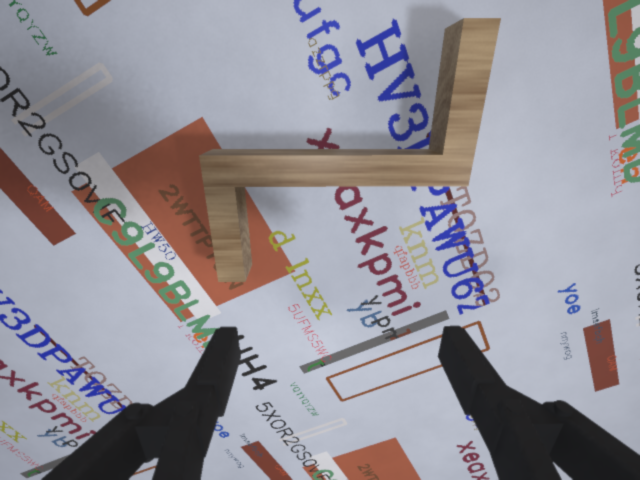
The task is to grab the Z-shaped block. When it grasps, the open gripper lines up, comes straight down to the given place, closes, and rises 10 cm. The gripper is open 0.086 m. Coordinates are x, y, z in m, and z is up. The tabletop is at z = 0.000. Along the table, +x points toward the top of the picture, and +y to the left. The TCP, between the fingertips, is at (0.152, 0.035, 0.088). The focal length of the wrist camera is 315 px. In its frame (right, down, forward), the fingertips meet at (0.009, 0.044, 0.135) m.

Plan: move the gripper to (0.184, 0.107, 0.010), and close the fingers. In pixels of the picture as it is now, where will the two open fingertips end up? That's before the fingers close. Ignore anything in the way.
(143, 214) and (284, 214)

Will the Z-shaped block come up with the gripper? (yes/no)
yes

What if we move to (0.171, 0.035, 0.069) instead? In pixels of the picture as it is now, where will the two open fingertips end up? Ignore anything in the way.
(243, 281) and (430, 281)

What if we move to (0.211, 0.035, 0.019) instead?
(256, 172) and (411, 172)

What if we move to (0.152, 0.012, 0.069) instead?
(294, 314) and (472, 314)
